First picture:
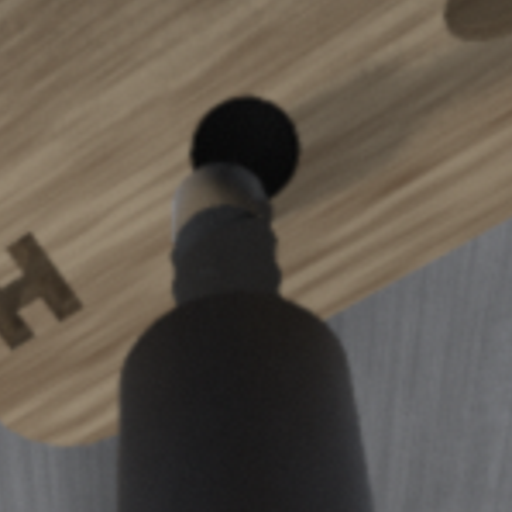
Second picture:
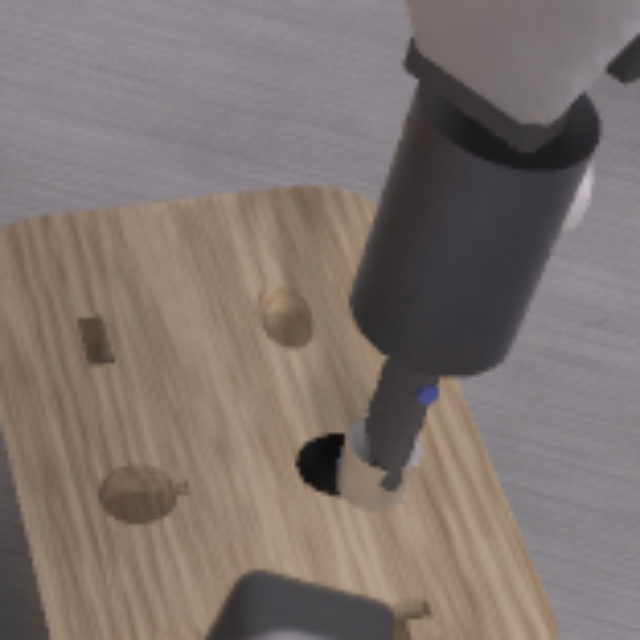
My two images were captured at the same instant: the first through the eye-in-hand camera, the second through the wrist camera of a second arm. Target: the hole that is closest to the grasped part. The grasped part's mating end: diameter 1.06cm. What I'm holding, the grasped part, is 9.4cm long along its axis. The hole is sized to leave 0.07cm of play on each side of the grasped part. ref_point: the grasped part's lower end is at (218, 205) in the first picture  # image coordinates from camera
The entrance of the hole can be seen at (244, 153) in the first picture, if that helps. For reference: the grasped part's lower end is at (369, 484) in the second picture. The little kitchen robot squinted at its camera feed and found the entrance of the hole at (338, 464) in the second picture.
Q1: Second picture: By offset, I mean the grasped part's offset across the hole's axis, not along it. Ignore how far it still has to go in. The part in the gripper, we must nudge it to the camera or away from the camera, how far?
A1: Away from the camera, 3.7 mm.
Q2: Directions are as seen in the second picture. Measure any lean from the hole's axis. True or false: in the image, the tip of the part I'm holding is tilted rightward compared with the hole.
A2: False
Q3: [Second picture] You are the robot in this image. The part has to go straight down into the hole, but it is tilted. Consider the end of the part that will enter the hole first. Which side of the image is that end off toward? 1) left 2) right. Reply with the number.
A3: 1
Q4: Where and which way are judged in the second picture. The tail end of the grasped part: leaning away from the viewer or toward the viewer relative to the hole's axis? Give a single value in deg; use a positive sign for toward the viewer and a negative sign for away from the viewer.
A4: -1
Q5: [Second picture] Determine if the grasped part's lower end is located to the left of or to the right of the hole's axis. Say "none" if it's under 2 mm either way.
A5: Right
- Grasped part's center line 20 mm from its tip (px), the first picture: (227, 311)
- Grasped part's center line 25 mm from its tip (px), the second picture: (416, 359)
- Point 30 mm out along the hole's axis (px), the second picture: (359, 310)
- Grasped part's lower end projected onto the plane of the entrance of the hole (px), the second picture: (369, 488)
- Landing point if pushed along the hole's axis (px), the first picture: (218, 202)
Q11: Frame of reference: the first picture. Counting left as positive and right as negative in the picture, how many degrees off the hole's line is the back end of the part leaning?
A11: -3°
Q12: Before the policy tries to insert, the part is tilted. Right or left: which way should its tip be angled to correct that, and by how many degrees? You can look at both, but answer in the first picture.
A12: Right, 3 degrees
